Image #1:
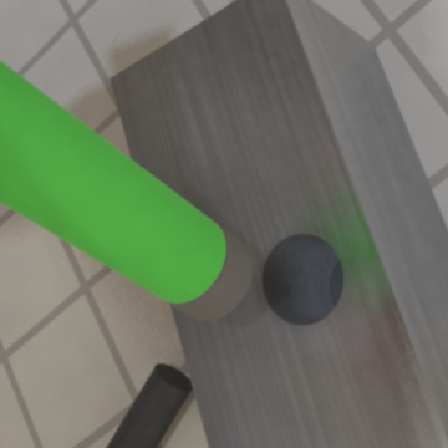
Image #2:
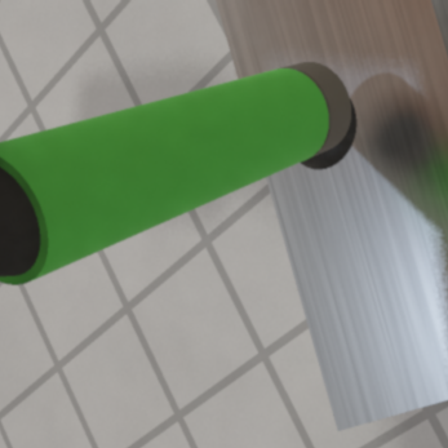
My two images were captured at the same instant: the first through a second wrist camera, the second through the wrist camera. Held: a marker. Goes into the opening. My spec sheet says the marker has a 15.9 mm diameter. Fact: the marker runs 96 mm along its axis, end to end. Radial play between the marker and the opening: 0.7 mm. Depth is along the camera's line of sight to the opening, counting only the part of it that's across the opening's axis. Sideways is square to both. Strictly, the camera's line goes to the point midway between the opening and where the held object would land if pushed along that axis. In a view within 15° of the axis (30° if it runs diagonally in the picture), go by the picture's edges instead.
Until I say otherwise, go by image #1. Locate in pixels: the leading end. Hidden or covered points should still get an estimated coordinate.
(217, 280)

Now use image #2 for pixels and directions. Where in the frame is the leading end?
(315, 106)

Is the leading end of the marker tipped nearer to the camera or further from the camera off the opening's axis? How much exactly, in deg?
further, 8°

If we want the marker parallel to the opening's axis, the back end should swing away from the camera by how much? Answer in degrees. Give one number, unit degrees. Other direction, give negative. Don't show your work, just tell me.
8

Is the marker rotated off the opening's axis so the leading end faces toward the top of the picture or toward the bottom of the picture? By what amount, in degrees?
up, 17°

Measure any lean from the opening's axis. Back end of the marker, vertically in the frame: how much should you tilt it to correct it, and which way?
17°, up

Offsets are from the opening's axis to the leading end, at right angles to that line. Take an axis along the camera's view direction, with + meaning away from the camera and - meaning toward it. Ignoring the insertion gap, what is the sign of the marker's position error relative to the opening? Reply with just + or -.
-

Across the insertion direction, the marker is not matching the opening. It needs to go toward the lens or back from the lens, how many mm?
Back from the lens, 8.4 mm.

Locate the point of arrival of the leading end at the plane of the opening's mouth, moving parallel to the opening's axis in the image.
(358, 119)

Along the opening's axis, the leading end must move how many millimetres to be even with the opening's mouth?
15.5 mm

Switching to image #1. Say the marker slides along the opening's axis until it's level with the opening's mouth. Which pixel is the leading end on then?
(260, 284)

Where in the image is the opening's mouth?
(301, 279)

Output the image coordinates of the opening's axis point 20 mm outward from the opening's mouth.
(248, 272)

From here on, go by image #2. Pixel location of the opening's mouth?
(320, 126)

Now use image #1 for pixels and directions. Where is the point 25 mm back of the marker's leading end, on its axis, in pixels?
(131, 222)

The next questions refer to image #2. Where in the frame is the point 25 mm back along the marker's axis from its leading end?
(239, 133)

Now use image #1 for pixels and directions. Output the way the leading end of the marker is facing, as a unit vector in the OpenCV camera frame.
[0.55, 0.46, 0.70]

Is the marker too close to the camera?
No.
